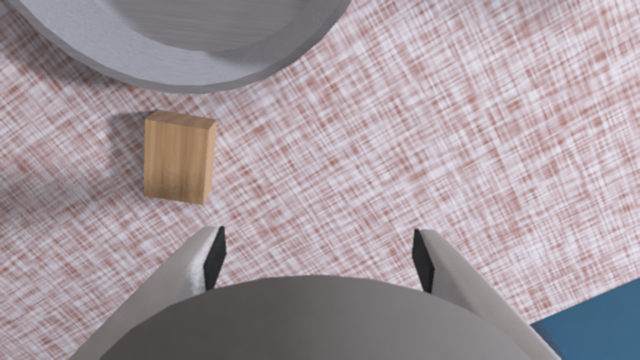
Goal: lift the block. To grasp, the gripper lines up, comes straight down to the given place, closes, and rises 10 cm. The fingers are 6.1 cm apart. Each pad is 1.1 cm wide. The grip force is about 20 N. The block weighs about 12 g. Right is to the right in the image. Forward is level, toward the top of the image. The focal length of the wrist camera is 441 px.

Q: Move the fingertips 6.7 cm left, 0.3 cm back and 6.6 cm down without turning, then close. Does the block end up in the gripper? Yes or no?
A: No

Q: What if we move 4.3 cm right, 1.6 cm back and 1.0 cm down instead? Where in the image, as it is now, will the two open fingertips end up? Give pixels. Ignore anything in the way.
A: [354, 263] and [523, 266]

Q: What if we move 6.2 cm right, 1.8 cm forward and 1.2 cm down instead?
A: [413, 176] and [595, 178]
